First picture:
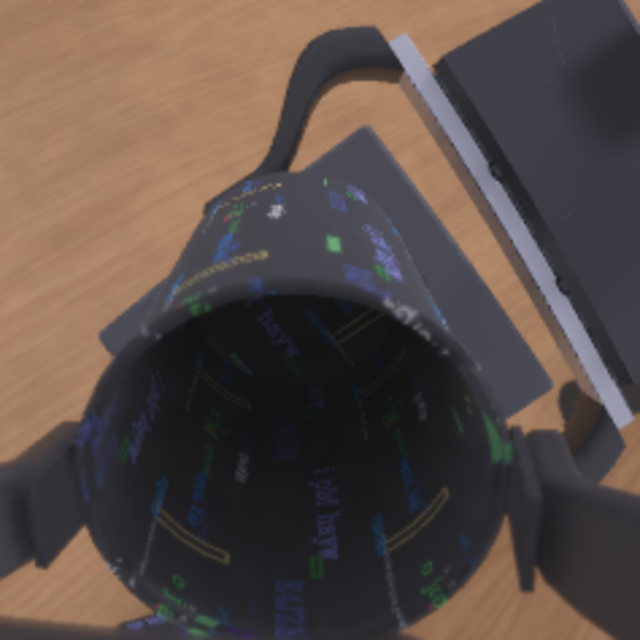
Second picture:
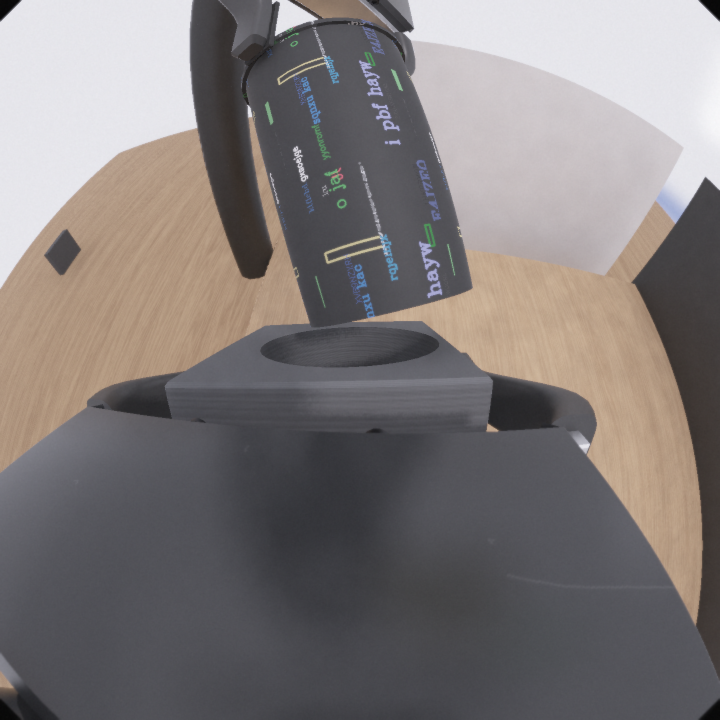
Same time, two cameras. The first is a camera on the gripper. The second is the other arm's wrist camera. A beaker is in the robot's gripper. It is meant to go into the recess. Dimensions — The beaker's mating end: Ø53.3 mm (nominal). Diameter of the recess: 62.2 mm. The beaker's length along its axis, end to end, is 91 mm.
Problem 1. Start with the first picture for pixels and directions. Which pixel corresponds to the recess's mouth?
(315, 336)
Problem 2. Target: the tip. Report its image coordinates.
(295, 282)
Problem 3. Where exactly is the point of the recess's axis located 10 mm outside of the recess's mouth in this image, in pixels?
(311, 343)
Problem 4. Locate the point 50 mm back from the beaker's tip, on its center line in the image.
(294, 369)
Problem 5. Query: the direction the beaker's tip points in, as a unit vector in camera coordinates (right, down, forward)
[-0.04, -0.47, 0.88]
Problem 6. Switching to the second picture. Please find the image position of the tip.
(391, 304)
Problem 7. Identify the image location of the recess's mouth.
(349, 341)
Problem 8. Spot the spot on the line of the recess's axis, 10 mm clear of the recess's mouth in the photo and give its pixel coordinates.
(348, 313)
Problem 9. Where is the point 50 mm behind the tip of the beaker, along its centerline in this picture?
(351, 161)
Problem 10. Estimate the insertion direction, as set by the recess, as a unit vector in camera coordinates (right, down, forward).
[0.03, 0.96, 0.27]
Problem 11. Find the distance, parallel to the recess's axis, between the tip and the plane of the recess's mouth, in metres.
0.0134 m
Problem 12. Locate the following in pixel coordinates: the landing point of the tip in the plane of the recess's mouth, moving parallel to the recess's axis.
(391, 344)
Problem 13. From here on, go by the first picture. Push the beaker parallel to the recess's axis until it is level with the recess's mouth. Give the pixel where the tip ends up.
(301, 276)
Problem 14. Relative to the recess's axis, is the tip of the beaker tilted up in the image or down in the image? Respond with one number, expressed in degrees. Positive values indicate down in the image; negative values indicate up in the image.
-12
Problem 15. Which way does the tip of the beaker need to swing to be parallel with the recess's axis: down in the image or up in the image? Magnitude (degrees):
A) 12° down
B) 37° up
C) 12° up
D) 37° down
A
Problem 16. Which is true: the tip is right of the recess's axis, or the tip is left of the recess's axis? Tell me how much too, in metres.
left, 0.0034 m
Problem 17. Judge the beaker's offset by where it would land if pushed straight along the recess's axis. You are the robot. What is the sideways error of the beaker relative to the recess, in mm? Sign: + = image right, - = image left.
-3.4 mm
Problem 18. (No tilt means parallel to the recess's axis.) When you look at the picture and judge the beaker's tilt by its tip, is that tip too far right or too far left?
The tip is too far left.
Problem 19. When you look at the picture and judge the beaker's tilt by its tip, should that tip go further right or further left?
The tip should go further right.
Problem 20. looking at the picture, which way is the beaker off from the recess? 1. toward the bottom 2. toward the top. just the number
2
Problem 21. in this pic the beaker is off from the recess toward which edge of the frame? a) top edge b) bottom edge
a
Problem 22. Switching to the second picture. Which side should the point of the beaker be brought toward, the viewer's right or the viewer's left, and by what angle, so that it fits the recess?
The viewer's left, 13°
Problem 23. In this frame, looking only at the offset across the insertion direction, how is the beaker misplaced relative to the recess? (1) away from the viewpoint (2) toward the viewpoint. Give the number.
2
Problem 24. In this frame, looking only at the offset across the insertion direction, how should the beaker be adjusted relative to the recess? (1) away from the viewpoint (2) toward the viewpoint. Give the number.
1
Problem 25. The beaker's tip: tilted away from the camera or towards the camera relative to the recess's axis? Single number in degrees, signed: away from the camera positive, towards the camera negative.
-2
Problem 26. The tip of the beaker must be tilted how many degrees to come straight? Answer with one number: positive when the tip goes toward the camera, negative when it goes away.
-2°
